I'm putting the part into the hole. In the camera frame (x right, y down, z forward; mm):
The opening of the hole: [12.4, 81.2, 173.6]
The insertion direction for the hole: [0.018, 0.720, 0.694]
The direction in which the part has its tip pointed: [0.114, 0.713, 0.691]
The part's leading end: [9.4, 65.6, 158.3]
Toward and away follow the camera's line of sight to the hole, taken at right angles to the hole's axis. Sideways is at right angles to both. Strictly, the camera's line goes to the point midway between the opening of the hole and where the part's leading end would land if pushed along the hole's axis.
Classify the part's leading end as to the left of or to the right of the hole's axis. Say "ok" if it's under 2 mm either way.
left
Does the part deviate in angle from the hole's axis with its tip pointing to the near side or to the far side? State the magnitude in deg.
0.8 deg to the far side
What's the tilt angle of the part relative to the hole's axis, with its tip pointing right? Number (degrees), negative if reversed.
5.5
